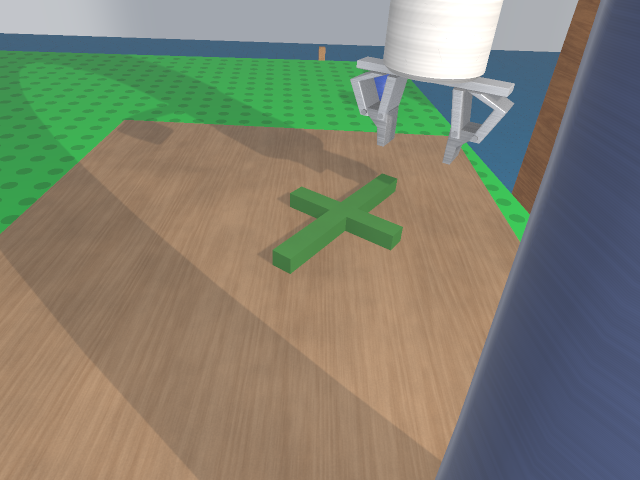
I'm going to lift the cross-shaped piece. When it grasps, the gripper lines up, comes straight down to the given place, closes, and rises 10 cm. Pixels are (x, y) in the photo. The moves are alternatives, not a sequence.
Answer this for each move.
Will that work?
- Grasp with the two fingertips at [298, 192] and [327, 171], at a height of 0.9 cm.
No.
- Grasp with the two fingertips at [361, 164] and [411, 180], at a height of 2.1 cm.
No.
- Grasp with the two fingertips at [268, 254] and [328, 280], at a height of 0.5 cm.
Yes.
